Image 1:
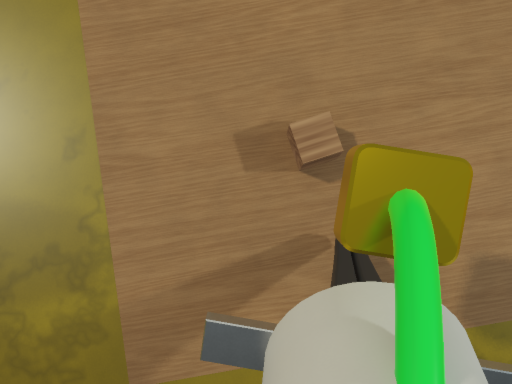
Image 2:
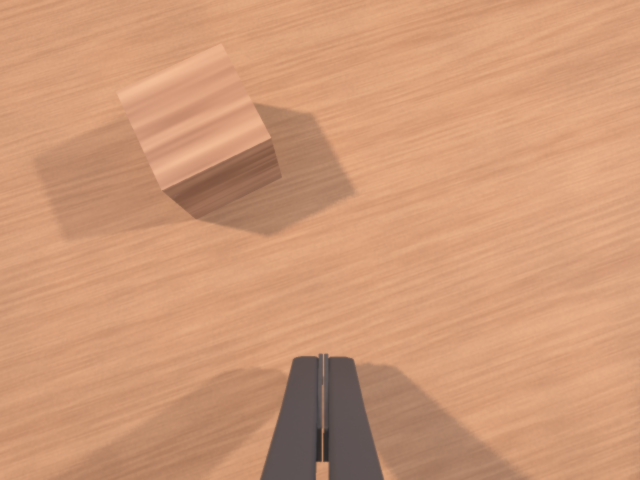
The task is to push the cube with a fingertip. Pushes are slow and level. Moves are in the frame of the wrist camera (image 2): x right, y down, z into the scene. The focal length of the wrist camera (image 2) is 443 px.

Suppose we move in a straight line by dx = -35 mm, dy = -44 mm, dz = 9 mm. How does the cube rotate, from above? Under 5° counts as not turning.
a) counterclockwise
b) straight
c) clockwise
c

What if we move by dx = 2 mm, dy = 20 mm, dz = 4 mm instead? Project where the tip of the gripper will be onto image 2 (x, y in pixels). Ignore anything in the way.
(329, 449)
